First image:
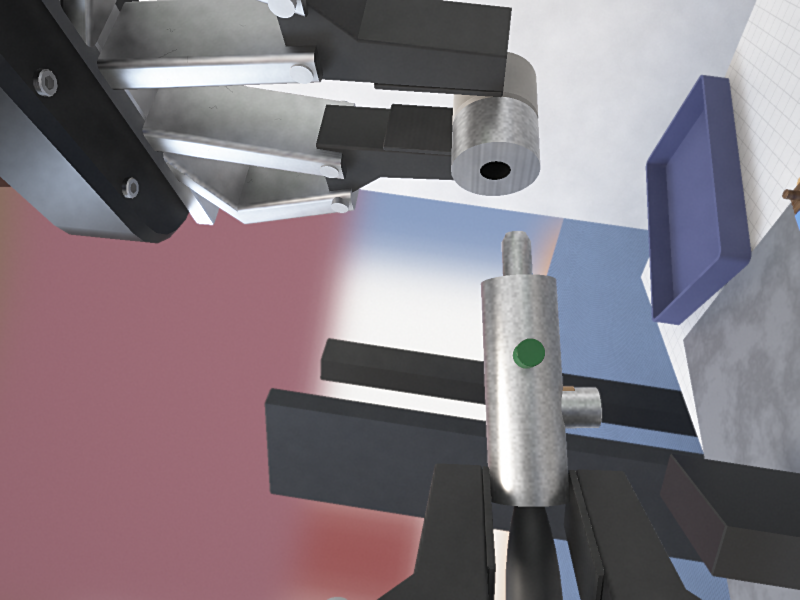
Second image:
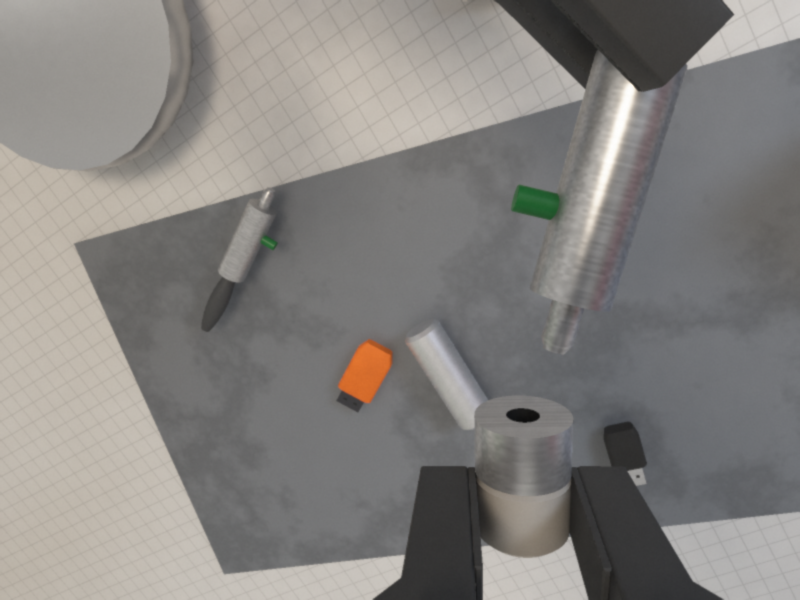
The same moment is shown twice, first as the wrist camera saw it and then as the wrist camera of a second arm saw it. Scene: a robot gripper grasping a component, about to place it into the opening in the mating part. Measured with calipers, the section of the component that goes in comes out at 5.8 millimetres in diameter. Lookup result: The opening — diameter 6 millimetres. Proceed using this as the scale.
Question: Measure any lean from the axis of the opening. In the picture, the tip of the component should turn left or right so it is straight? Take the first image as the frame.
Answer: right

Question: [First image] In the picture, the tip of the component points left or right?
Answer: left

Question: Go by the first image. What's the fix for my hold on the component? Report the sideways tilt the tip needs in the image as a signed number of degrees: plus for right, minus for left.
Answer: 2°

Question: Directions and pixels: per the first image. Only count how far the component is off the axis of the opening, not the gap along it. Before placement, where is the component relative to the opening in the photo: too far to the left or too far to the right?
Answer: It's too far to the right.

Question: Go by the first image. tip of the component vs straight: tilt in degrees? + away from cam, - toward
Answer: -15°

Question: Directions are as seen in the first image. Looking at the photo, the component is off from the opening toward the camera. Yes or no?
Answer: No

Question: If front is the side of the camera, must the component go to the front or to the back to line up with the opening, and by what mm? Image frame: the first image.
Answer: To the front, 6 mm.
